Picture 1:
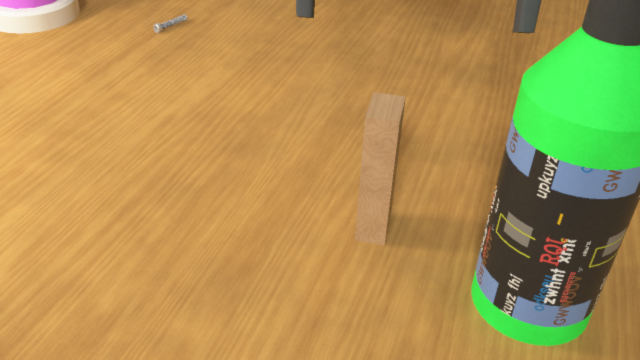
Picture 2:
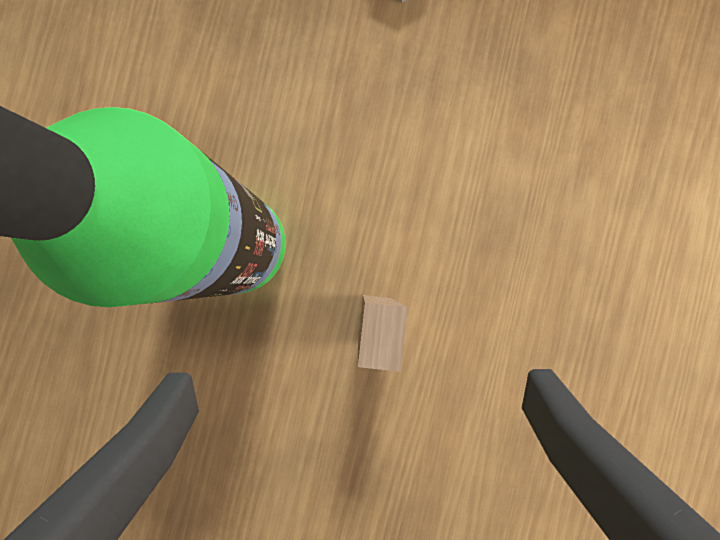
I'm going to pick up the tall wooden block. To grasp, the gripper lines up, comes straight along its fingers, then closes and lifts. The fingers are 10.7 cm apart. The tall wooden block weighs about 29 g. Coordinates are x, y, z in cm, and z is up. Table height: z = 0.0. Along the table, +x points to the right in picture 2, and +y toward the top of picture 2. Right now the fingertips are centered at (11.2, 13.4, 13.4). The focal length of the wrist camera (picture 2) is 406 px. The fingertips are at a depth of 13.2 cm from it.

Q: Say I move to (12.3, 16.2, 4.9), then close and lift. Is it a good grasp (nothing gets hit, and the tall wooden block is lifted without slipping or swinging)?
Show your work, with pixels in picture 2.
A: Open fingertips: (279, 296) and (478, 294)
Their height above the table: 4.9 cm
Way in: clear.
The fingers overlap it by 5.0 cm from their tips.
Width at the pads: 1.9 cm
Once gripped, the pads press on it head-on.
Weight: about 29 g
Center of mass: (378, 325)
The pads can hold that.
Answer: Yes
